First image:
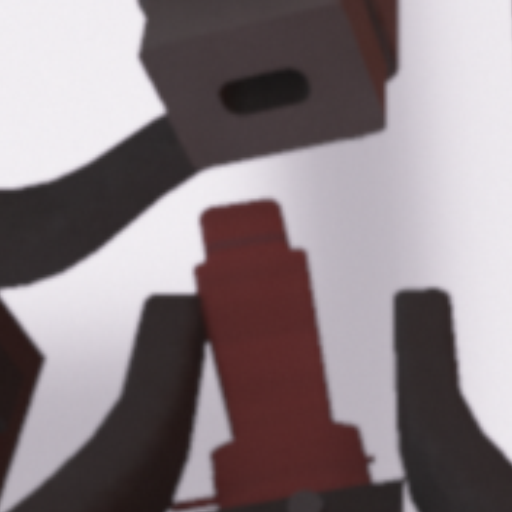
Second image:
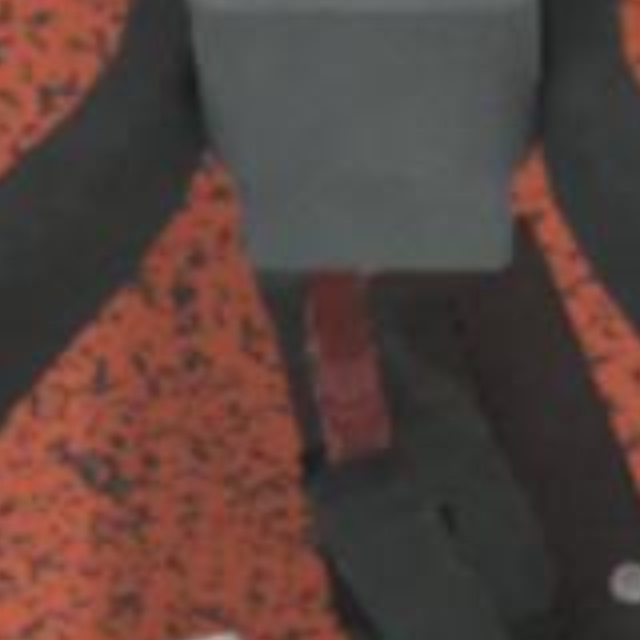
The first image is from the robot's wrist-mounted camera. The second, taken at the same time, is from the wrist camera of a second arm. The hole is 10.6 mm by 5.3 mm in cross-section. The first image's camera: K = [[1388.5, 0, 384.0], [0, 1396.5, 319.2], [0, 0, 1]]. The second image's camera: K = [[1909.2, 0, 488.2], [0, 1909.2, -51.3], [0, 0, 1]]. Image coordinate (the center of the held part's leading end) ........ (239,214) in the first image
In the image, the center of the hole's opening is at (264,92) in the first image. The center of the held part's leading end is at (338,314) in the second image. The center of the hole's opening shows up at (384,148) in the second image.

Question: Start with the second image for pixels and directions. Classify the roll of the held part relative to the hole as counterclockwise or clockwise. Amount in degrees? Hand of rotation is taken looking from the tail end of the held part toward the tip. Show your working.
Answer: Across its tip, its midline runs from (314,319) to (362,308)
Matched to the hole, that would run from (313,313) to (362,314)
So it's rolled about 16° clockwise
Answer: 16° clockwise
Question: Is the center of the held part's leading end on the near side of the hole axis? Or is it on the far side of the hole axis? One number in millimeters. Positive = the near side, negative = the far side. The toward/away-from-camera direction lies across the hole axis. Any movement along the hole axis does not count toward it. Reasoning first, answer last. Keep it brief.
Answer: The second image: tip at (338,314), hole at (384,148)
The first image: tip at (239,214), hole at (264,92)
Let g be the gap along the axis, d the offset away from the second image's camera, and s the offset to the right in the second image
s ≈ -4.3 mm
In the second image it looks 12.7 mm out along the axis: 0.72 g - 0.7 d - 0.01 s = 12.7
In the first image it looks -1.4 mm across the axis (right is positive): 0.95 d - 0.32 s = -1.4
Solving: g = 14.7 mm, d = -2.9 mm
Answer: 2.9
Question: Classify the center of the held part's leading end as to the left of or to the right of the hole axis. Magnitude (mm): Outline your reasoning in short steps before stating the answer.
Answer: Tip at (338,314), hole at (384,148)
Gap along the axis ≈ 14.8 mm
Pushed straight in, it lands at (328,180)
Its miss has a component of 57.6 px left
Scale that way ≈ 13.46 px/mm
Offset = 57.6 / 13.46 = 4.3 mm
Answer: 4.3 mm left
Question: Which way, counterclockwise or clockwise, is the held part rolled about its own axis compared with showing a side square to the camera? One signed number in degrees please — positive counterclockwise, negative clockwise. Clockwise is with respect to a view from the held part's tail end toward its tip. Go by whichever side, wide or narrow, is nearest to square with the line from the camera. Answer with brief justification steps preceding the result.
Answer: Across its tip, its midline runs from (314,319) to (362,308)
Square to the camera, that would run from (314,317) to (362,310)
So it's rolled about 7° clockwise
Answer: -7
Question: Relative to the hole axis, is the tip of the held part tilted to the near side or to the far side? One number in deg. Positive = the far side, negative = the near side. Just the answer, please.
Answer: -12
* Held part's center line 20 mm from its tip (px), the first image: (266,345)
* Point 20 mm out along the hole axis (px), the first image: (252,217)
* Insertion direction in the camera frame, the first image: [0.01, -0.76, 0.65]
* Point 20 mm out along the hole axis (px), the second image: (392,324)
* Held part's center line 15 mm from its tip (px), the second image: (348,399)
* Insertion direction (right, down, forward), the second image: [0.00, -0.78, -0.62]
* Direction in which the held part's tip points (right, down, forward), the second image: [0.00, -0.63, -0.78]
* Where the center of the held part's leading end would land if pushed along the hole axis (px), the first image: (249,123)
